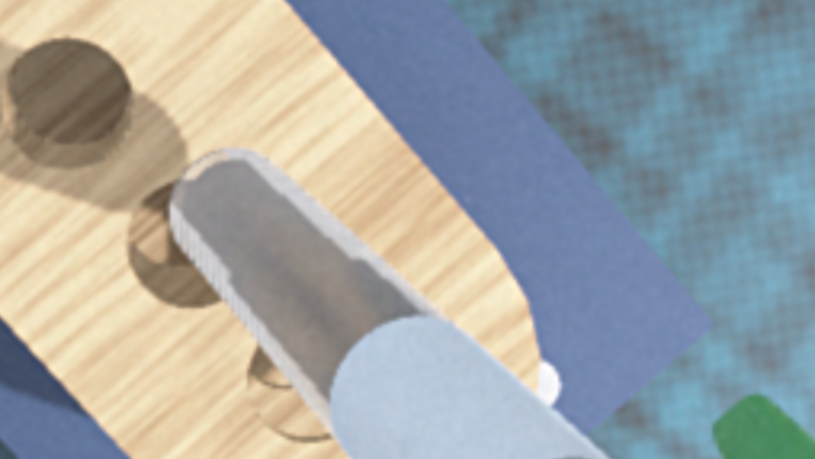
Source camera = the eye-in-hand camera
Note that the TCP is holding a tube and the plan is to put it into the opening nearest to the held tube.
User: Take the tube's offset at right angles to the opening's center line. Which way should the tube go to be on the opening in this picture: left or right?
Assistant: left

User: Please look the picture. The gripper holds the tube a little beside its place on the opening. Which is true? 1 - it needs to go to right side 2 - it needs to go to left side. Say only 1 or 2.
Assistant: 2

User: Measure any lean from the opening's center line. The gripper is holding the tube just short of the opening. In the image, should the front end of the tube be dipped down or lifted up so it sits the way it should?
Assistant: down

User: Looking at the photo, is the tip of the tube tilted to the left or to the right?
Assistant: To the left.

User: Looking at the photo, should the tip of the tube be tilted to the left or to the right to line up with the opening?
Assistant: To the right.

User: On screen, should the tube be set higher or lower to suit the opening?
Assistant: lower

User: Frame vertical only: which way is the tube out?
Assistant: Toward the top
